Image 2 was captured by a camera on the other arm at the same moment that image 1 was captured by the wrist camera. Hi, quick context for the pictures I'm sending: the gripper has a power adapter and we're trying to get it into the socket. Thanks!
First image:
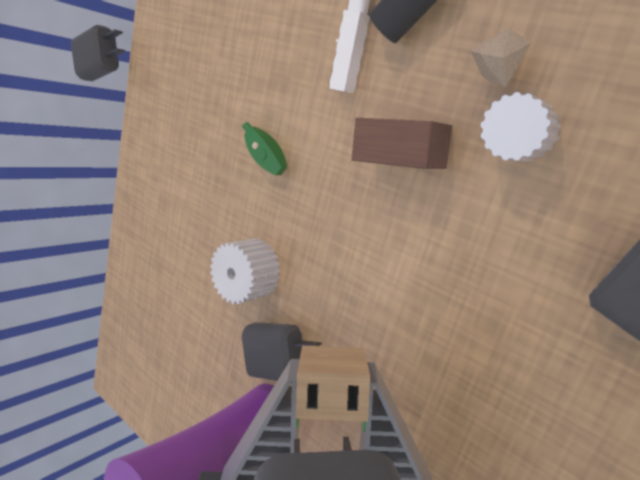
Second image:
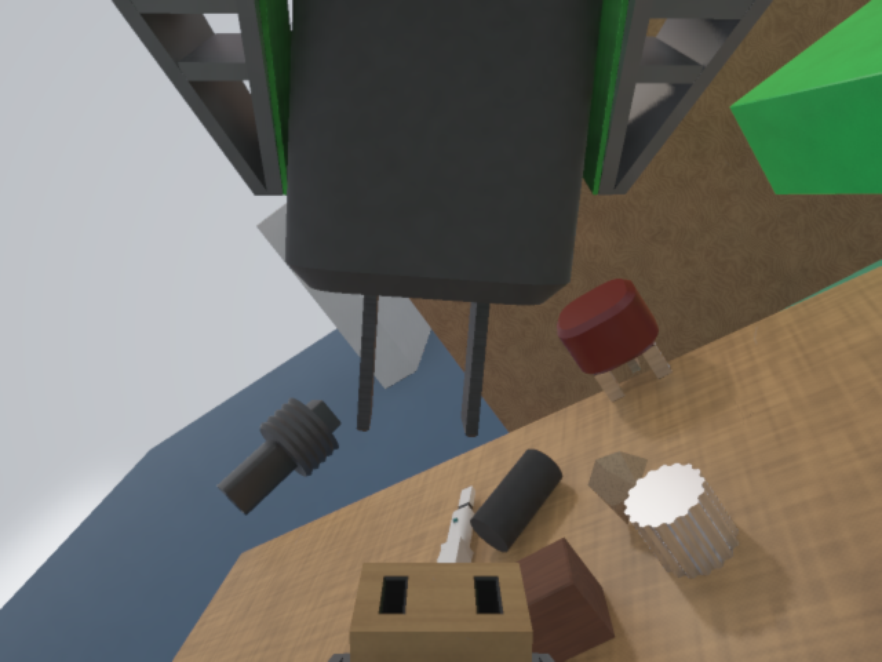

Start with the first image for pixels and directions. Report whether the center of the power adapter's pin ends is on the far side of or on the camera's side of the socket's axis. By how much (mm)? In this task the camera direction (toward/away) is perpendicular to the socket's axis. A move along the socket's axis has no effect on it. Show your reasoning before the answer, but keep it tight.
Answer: The first image: tip at (321, 448), socket at (332, 397)
The second image: tip at (416, 426), socket at (440, 594)
Let g be the gap along the axis, d the offset away from the first image's camera, and s the offset to the right in the first image
s ≈ -3.0 mm
In the first image it looks 12.7 mm out along the axis: 0.39 g + 0.92 d + 0.02 s = 12.7
In the second image it looks 18.9 mm out along the axis: 0.81 g - 0.58 d + 0.01 s = 18.9
Solving: g = 25.5 mm, d = 3.0 mm
=> 3.0 mm to the far side
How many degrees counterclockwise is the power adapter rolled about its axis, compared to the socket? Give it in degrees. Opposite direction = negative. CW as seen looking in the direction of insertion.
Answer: 3
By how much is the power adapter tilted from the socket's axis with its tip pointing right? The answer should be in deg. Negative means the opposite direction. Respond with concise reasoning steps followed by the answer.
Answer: Tip at (321, 448)
10 mm back along its center line: (324, 469)
If it were straight, that would be at (320, 470)
The difference has a component of 3.2 px right
At about 4.17 px/mm, that's 3.2 / 4.17 = 0.8 mm
Its rear end leans asin(0.8 / 10) = 5° that way, so its tip points left
=> -5
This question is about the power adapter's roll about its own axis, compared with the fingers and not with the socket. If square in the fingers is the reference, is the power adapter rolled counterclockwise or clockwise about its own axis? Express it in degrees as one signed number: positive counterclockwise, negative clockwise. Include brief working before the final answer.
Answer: Across its tip, its midline runs from (294, 449) to (348, 447)
Square in the fingers, that would run from (294, 449) to (348, 447)
So it's rolled about 0°
=> 0
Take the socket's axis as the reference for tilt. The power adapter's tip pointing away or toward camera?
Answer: away
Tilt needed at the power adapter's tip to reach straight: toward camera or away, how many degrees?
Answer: Toward, 2°
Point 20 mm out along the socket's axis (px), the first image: (333, 427)
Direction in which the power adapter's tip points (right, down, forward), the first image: [-0.06, -0.05, 1.00]
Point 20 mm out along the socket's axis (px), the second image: (440, 457)
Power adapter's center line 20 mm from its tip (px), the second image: (428, 261)
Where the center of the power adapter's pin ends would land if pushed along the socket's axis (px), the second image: (418, 609)
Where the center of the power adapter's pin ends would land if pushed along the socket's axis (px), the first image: (323, 406)
